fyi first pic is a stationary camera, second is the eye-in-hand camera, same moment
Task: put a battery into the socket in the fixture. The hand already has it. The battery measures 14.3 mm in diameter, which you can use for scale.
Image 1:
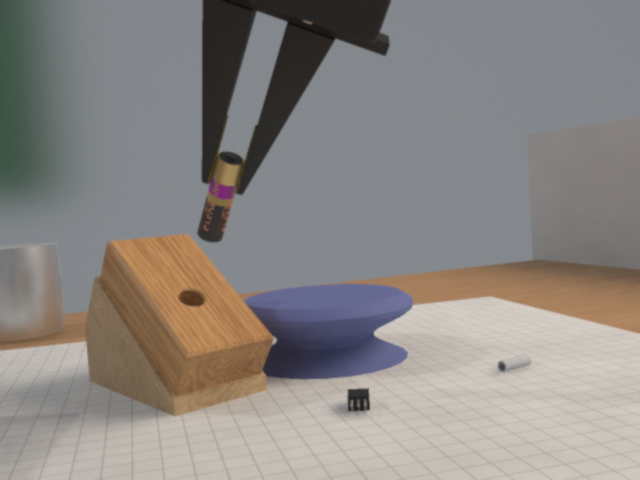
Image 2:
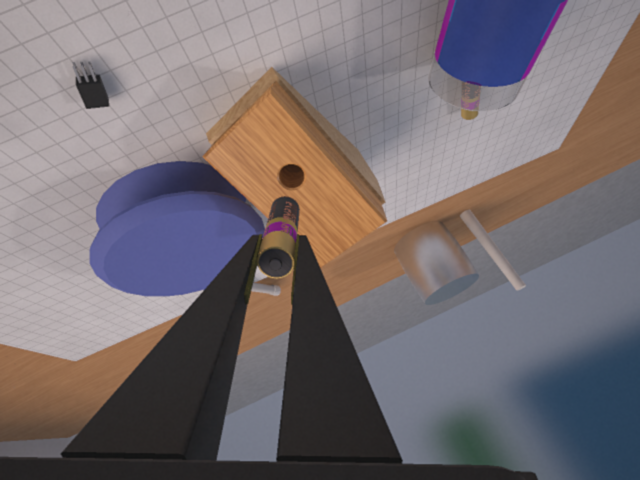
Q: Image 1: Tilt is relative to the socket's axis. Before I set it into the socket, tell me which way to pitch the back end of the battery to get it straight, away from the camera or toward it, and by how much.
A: Away from the camera by 2.5°

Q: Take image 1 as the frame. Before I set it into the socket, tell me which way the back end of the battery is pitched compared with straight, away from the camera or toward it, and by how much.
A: Toward the camera by 2.5°

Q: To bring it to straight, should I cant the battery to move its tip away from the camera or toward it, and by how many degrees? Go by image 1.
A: Tip toward the camera, 2.5°
